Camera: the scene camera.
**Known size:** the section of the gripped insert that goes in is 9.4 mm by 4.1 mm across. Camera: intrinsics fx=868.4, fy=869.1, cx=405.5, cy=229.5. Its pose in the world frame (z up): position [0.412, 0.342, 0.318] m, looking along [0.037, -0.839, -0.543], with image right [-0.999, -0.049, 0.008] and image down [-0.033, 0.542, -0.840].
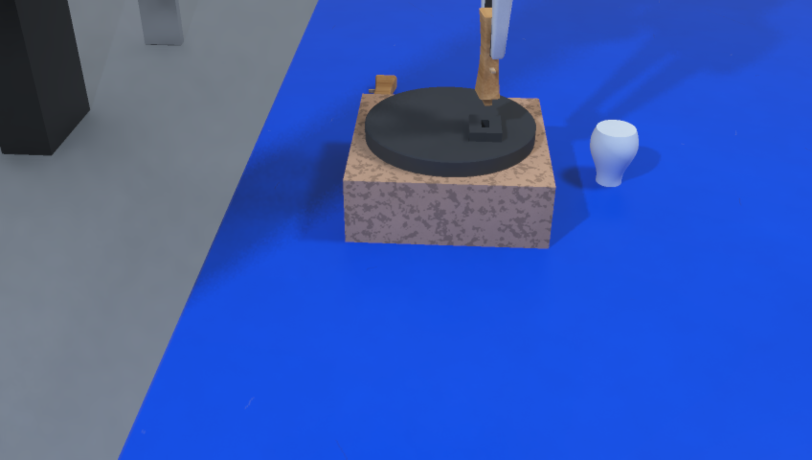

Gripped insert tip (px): (486, 102)
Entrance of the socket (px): (485, 123)
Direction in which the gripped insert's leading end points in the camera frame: [-0.01, 0.84, 0.54]
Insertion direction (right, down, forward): [-0.01, 0.84, 0.54]
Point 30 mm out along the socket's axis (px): (488, 73)
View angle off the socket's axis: 64°

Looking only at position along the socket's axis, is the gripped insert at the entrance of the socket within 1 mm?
No
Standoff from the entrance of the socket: 10.9 mm
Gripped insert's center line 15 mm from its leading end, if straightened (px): (488, 77)
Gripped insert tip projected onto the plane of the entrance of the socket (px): (485, 120)

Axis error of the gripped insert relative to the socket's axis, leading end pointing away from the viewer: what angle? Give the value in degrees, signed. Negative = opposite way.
0

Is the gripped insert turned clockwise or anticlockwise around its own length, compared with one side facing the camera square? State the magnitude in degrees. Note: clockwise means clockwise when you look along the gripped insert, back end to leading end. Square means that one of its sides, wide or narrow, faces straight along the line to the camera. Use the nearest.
Unclear from this view: somewhere between 7° clockwise and 21° anticlockwise. A closer look or another angle would help.

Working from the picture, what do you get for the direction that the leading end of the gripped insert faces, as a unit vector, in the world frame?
[0.00, 0.00, -1.00]

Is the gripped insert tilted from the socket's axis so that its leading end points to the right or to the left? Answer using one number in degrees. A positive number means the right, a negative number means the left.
0

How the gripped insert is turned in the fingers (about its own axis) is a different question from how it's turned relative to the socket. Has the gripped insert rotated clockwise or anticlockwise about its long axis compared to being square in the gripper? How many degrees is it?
Can't tell exactly from this view: probably between 4° clockwise and 25° anticlockwise. A closer look or another angle would help.

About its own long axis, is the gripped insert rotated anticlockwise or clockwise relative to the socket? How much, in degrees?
Can't tell exactly from this view: somewhere between 4° clockwise and 25° anticlockwise. A closer look or another angle would help.

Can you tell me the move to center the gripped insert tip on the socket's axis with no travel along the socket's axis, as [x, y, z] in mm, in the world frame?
[0.2, 4.7, 0.0]

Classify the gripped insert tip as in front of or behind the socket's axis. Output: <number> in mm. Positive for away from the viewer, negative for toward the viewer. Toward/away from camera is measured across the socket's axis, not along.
4.7

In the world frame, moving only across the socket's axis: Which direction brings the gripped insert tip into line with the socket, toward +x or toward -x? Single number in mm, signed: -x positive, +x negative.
-0.2
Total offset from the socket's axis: 4.7 mm
